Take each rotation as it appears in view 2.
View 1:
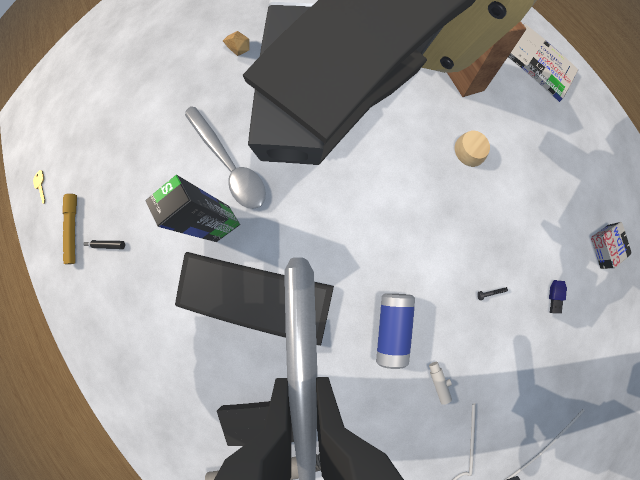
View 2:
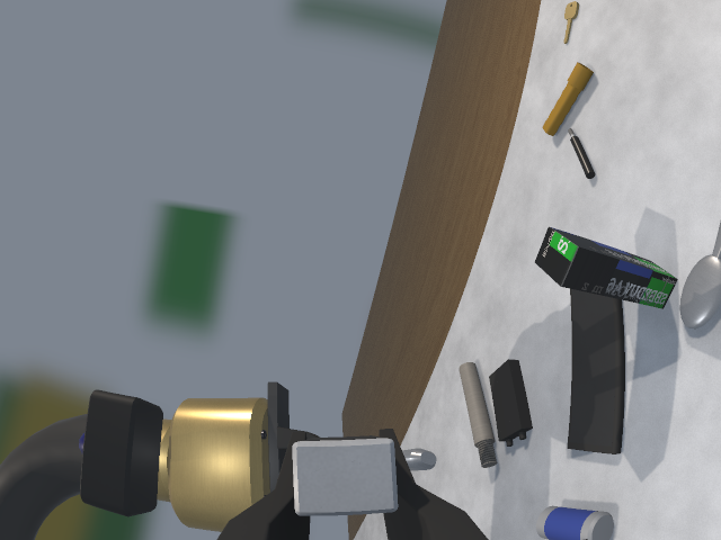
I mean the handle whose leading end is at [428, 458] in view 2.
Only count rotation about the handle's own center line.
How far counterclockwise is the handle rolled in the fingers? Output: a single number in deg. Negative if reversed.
-22
